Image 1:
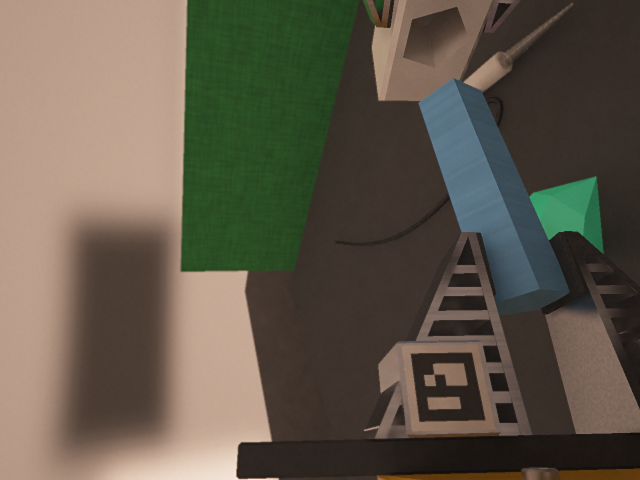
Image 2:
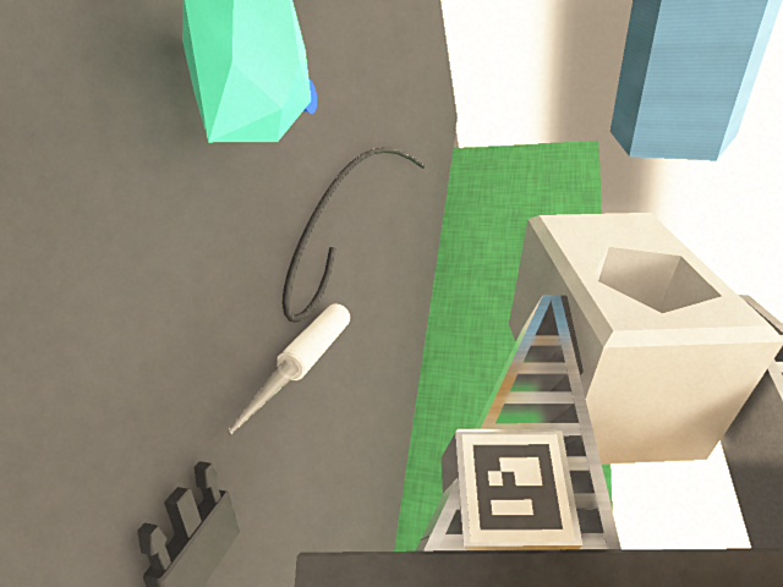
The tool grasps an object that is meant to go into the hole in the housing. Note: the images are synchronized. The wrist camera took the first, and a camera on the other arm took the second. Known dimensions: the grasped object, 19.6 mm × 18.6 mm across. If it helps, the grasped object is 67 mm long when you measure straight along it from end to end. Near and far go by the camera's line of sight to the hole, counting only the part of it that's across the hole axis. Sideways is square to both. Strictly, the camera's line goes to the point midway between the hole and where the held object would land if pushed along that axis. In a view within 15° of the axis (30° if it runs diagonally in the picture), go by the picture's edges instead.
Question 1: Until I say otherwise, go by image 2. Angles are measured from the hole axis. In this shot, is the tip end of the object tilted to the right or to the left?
It's tilted to the right.
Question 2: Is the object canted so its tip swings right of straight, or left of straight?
Right
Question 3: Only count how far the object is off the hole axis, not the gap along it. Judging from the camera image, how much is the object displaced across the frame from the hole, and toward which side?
4.7 mm toward the left
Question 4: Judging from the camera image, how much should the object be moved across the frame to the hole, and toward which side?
4.7 mm toward the right
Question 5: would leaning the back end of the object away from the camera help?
yes
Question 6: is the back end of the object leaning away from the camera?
no
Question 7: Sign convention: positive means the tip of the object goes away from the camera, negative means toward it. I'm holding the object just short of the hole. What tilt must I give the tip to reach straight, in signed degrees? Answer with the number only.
-3.5
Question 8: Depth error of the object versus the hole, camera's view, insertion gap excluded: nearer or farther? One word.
farther
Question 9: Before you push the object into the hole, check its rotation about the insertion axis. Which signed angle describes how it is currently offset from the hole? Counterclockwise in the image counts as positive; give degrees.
+27.6°
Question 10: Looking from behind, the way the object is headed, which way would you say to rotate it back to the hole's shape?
Clockwise.
